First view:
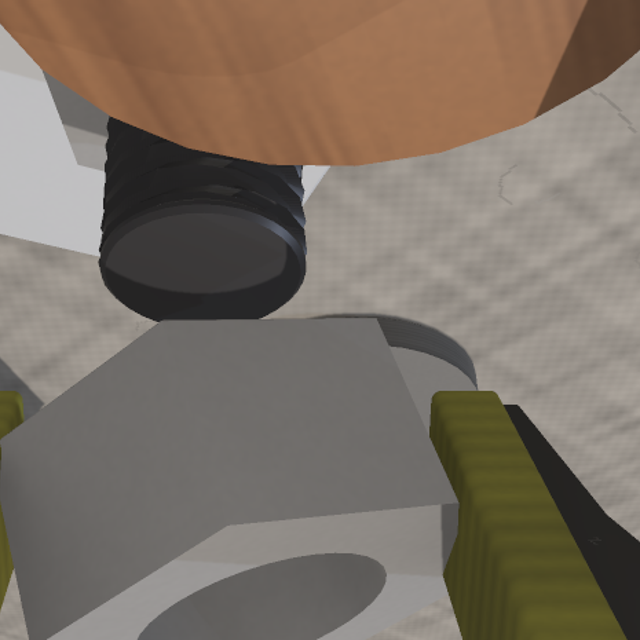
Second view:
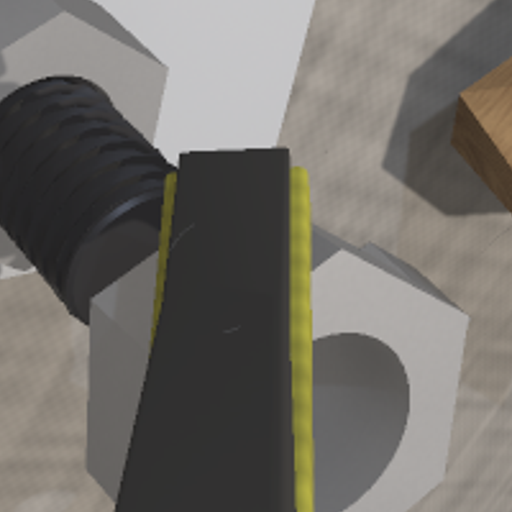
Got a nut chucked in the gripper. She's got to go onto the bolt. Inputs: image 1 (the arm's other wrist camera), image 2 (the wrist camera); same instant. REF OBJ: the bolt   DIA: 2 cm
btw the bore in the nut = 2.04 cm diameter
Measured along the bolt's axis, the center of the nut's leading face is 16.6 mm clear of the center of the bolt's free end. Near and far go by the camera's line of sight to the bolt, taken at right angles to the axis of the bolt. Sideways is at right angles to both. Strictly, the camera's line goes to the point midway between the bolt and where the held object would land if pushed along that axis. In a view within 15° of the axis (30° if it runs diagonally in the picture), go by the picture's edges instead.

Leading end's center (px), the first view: (202, 432)
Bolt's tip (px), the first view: (203, 274)
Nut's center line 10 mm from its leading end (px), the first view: (235, 536)
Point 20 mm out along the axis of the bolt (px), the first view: (200, 468)
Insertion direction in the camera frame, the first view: [0.00, -0.82, 0.57]
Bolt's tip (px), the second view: (146, 264)
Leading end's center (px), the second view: (230, 356)
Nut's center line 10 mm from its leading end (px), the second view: (281, 399)
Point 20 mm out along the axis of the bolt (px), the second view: (248, 378)
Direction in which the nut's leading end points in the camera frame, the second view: [-0.53, -0.38, 0.76]
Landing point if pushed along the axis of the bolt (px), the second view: (146, 263)
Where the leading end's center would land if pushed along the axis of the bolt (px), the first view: (204, 275)

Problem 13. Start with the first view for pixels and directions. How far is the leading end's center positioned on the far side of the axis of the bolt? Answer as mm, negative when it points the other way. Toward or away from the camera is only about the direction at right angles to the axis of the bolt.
0

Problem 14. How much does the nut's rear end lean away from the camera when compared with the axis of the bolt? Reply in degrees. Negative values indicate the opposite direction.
-0.7
